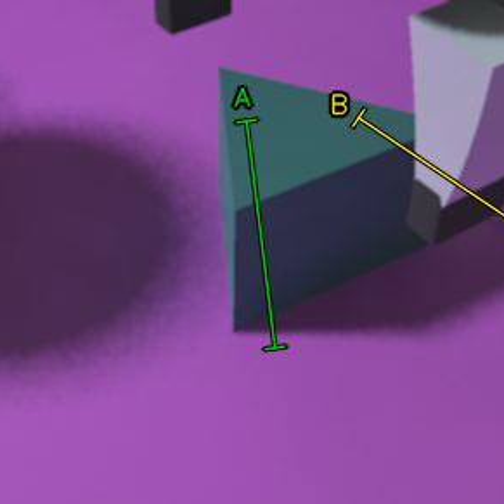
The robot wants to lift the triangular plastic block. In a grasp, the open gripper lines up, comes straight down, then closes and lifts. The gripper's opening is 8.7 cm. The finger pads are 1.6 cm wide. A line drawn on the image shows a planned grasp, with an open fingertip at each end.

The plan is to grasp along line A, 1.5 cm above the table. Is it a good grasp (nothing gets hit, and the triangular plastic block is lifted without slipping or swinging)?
Yes
